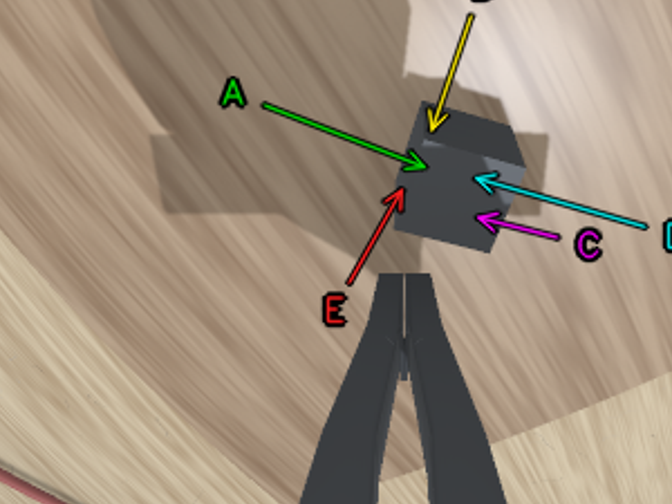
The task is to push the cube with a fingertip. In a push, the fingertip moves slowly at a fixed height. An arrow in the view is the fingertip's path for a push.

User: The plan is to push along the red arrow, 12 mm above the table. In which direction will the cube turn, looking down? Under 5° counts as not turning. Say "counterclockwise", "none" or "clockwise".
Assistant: clockwise
